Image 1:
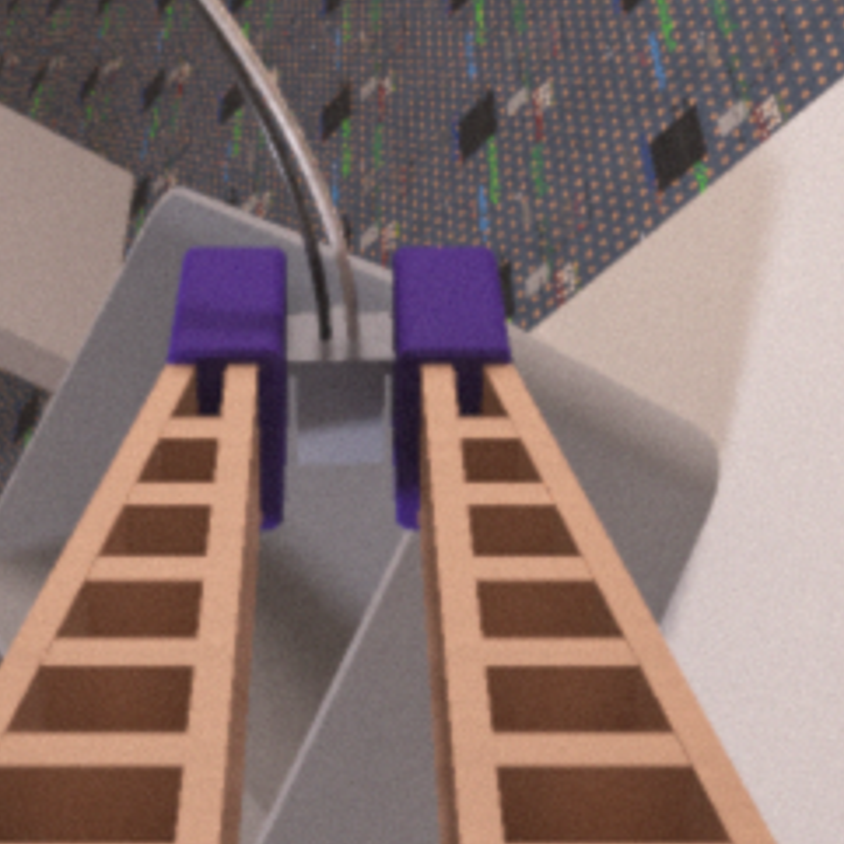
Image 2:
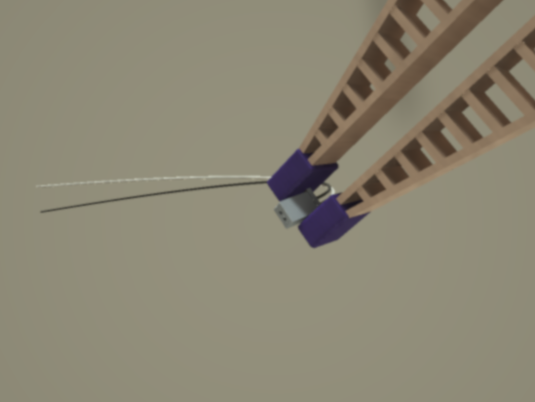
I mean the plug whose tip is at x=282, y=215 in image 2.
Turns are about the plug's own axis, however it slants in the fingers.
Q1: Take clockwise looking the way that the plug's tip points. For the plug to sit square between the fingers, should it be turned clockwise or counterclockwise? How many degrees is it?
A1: clockwise, 2°
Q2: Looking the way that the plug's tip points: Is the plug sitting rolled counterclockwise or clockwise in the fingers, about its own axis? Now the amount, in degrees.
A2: counterclockwise, 2°
